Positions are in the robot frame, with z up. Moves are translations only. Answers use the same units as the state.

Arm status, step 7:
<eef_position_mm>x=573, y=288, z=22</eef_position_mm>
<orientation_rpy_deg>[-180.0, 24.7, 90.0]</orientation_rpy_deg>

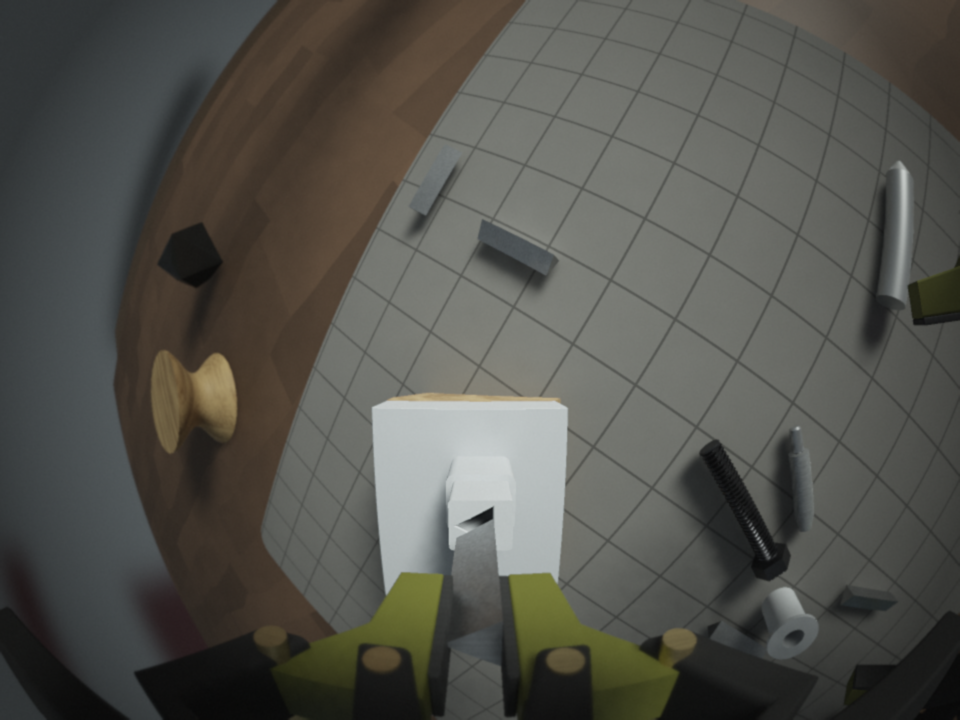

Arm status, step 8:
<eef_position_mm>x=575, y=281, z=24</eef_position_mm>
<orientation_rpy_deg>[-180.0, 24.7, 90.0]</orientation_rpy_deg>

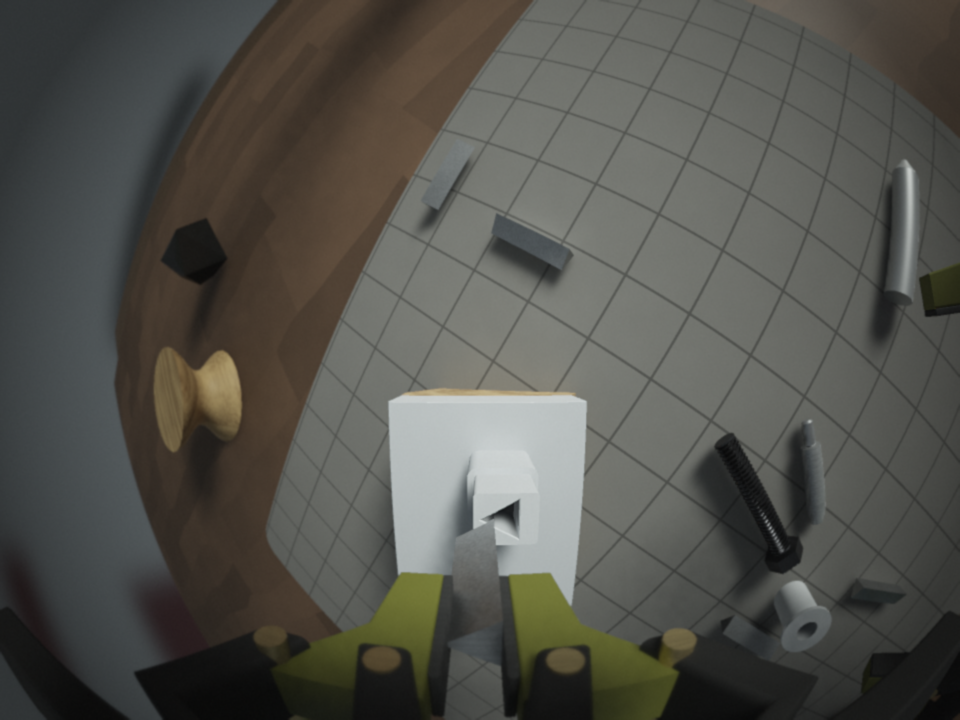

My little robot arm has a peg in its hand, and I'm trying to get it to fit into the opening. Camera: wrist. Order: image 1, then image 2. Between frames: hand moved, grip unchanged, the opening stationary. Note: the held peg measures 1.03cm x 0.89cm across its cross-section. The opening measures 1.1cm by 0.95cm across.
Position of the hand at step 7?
x=573, y=288, z=22
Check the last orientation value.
[-180.0, 24.7, 90.0]
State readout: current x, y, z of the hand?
x=575, y=281, z=24
